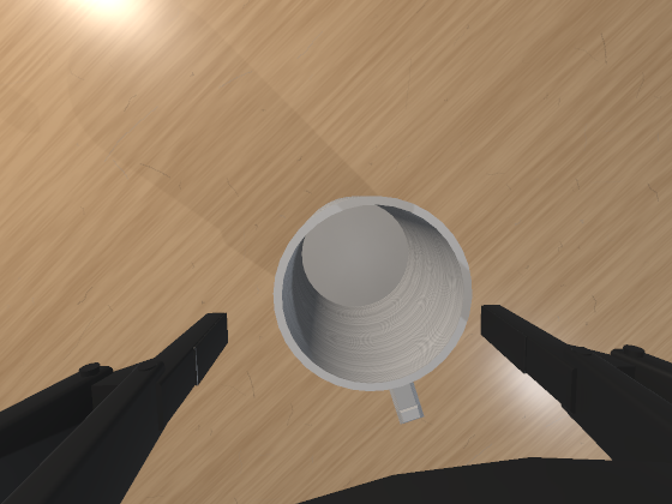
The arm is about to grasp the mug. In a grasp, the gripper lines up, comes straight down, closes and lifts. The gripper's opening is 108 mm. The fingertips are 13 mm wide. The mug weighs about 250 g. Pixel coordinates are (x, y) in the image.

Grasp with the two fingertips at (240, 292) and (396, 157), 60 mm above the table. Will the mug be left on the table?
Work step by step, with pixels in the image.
Way in: clear.
The fingers overlap it by 37 mm from their tips.
They meet a corner or a slope.
That's too steep for friction to hold.
Answer: Yes.
